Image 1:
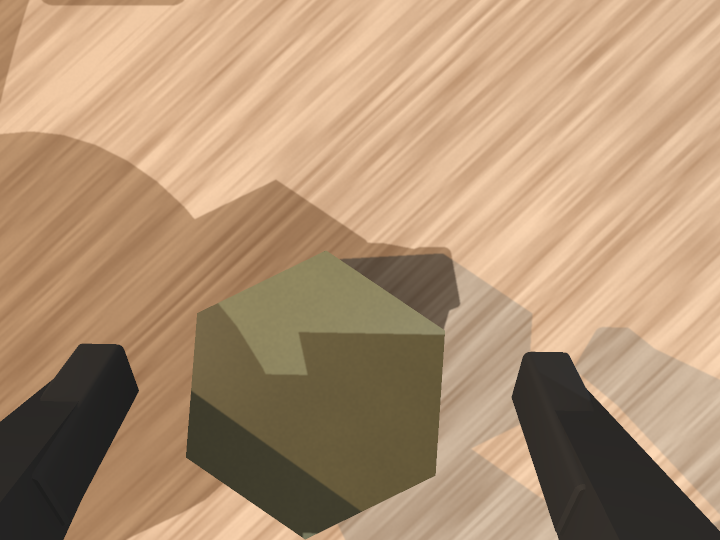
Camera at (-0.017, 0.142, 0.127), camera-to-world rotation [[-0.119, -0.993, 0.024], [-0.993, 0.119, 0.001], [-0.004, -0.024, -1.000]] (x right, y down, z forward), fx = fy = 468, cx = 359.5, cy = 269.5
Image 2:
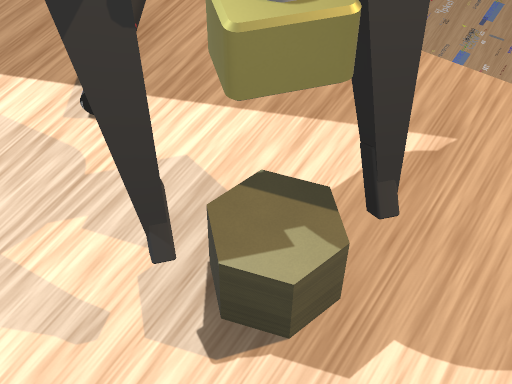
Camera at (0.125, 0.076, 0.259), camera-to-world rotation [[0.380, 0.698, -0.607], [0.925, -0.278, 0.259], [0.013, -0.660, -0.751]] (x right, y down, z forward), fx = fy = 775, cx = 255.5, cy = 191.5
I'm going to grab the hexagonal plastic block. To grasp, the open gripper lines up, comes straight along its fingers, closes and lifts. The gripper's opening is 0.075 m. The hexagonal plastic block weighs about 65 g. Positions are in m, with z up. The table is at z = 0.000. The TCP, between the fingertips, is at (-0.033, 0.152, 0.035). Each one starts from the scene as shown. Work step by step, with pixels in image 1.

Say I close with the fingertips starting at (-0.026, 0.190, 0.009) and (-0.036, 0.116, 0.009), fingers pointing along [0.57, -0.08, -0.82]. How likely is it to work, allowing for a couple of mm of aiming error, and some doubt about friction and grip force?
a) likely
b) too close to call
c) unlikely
Open fingertips: (177, 341) and (476, 347)
Their height above the table: 0.009 m
Way in: clear.
The fingers overlap it by 0.037 m from their tips.
Width at the pads: 0.048 m
Once gripped, the pads press on it head-on.
Weight: about 65 g
Center of mass: (323, 375)
The pads can hold that.
Answer: a

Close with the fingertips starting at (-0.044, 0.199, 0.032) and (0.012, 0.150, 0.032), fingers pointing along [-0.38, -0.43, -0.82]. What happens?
Open fingertips: (99, 451) and (309, 143)
Their height above the table: 0.032 m
Way in: clear.
The fingers overlap it by 0.002 m from their tips.
They only catch its edge, so the first finger pushes it aside.
Answer: A finger catches its edge, and pushes it aside.

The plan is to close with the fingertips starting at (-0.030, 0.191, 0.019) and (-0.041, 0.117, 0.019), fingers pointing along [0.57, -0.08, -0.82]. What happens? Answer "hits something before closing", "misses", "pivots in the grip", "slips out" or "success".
Open fingertips: (158, 365) and (484, 371)
Their height above the table: 0.019 m
Way in: clear.
The fingers overlap it by 0.025 m from their tips.
Width at the pads: 0.048 m
Once gripped, the pads press on it head-on.
Weight: about 65 g
Center of mass: (323, 375)
The pads can hold that.
Answer: success
